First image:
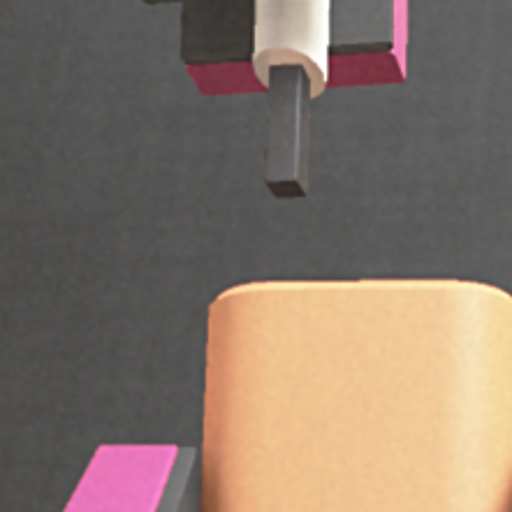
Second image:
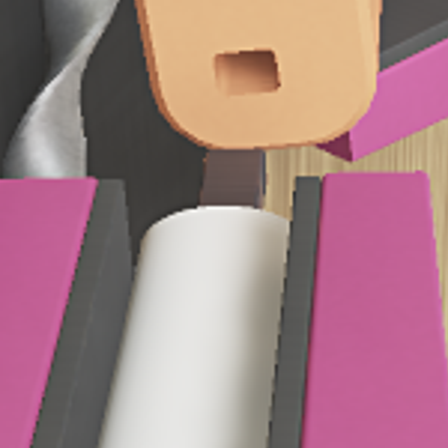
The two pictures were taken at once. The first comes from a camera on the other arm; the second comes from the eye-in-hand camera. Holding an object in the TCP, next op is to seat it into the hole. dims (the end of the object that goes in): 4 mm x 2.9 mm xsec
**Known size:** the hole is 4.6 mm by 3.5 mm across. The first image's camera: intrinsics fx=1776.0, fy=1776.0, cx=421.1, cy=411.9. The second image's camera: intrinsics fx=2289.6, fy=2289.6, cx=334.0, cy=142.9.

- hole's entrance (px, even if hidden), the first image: (299, 315)
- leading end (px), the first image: (286, 189)
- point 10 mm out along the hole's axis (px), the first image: (303, 201)
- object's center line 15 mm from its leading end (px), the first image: (291, 27)
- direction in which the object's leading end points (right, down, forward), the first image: [-0.02, 0.97, -0.24]
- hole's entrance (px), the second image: (246, 72)
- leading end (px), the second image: (236, 166)
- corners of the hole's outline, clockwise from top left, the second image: (211, 54), (274, 48), (281, 91), (218, 97)
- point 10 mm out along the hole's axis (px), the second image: (236, 138)
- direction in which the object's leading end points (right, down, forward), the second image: [0.04, -0.47, 0.88]
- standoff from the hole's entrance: 11.2 mm
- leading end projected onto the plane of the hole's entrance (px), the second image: (248, 92)
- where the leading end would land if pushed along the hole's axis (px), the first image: (281, 315)
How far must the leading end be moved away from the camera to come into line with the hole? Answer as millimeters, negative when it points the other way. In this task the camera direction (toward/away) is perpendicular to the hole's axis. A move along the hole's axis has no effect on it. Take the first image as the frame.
-0.3
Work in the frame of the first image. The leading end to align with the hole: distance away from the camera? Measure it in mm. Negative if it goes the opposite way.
-0.3
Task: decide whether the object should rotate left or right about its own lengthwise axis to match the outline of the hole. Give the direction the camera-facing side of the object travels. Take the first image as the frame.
right
